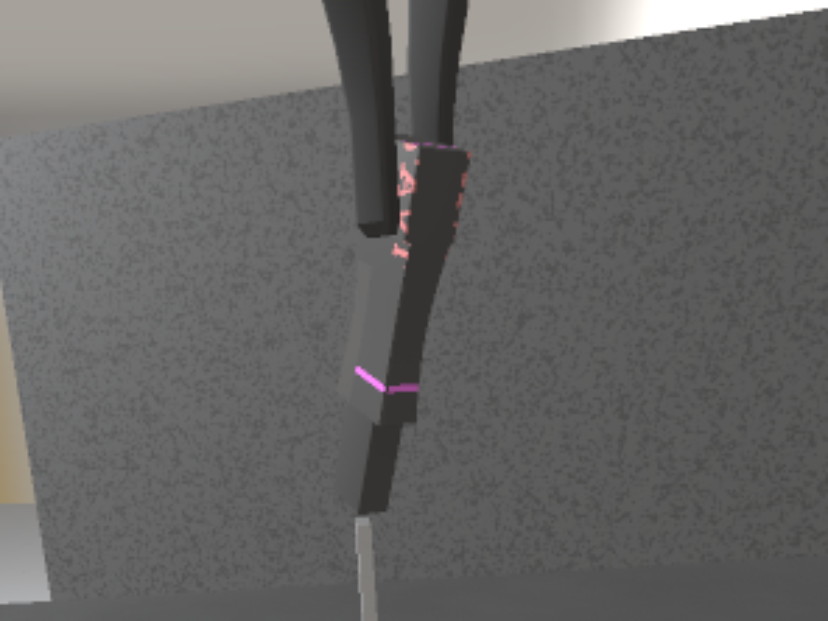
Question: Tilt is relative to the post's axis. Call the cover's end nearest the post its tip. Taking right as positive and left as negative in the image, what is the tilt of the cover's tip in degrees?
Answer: -12°
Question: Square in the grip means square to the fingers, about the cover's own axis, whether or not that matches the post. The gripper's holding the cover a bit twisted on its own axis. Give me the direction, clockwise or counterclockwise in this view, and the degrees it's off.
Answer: Clockwise, 23°
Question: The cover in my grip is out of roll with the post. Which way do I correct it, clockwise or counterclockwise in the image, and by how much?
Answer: Clockwise, by 26°.
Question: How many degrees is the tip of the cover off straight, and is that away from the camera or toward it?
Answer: 17°, away from the camera
